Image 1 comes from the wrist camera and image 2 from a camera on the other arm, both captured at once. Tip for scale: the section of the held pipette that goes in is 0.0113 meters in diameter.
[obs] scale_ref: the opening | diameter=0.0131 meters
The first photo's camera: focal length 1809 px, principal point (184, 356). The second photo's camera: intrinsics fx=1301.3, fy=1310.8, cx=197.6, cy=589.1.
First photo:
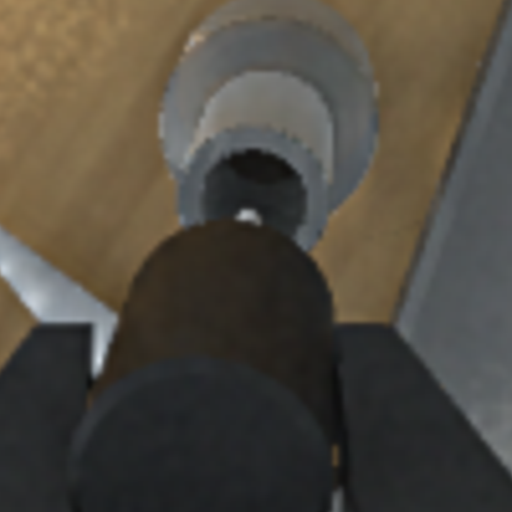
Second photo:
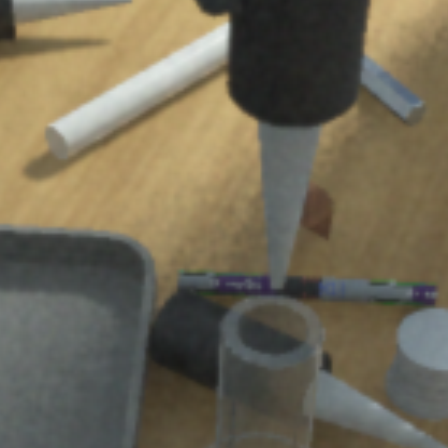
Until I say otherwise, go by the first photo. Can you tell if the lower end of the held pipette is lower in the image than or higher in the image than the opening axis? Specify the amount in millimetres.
Higher, 0.7 mm
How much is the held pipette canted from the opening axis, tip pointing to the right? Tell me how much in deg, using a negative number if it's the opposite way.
0
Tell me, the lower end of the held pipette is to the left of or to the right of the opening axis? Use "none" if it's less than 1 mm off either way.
none
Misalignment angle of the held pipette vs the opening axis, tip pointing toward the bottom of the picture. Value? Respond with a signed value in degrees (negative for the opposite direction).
0
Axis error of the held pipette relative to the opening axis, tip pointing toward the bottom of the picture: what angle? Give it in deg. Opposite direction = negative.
0
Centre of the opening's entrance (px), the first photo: (252, 202)
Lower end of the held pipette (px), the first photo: (248, 219)
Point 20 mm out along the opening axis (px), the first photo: (244, 245)
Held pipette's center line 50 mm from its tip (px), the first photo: (222, 359)
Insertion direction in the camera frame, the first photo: [0.08, -0.32, 0.94]
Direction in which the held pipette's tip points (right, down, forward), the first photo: [0.08, -0.32, 0.94]
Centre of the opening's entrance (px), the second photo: (272, 329)
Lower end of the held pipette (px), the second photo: (276, 284)
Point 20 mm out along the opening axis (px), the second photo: (279, 240)
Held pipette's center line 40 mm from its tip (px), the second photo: (293, 77)
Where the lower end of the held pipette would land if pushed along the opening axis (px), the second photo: (273, 331)
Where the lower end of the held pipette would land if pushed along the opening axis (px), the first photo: (253, 196)
